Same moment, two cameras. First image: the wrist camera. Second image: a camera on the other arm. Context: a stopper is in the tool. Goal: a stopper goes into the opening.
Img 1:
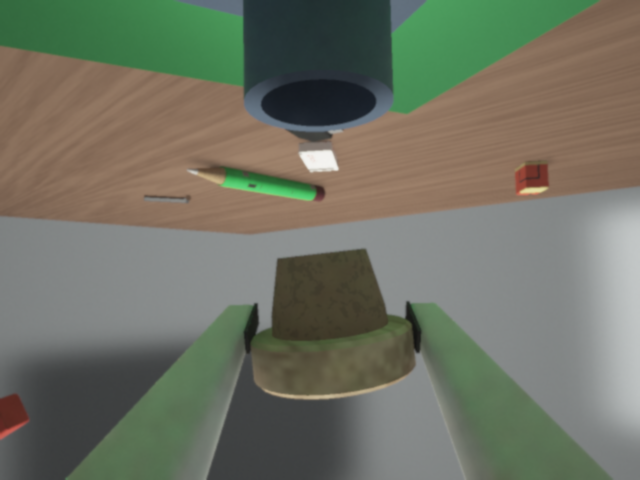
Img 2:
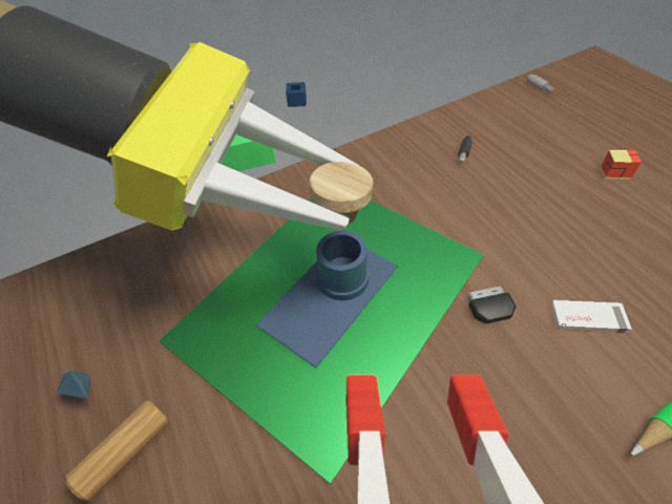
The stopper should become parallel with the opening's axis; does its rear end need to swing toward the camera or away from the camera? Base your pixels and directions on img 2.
toward
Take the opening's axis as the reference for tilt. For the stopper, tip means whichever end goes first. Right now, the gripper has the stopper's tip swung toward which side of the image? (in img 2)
Left
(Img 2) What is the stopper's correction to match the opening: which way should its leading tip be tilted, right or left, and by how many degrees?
Right, 4 degrees
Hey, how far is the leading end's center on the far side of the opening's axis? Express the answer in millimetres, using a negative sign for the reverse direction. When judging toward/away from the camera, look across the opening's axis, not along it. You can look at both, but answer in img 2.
0
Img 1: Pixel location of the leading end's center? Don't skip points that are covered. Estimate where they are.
[321, 253]
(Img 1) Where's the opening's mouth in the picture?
[318, 106]
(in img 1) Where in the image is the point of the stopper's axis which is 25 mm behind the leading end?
[333, 357]
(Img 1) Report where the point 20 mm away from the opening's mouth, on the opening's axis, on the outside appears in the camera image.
[320, 187]
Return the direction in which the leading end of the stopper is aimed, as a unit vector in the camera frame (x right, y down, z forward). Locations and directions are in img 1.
[-0.11, -0.99, 0.01]
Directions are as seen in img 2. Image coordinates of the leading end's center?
[339, 214]
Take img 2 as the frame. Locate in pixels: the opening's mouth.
[341, 249]
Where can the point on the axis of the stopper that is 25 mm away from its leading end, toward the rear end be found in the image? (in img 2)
[341, 183]
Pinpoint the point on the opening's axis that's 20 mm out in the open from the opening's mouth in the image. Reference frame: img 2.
[340, 231]
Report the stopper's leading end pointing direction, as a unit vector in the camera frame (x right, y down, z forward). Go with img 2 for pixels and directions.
[-0.03, 0.68, 0.73]
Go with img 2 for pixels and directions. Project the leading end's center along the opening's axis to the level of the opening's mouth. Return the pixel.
[341, 249]
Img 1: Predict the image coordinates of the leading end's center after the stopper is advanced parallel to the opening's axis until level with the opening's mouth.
[318, 106]
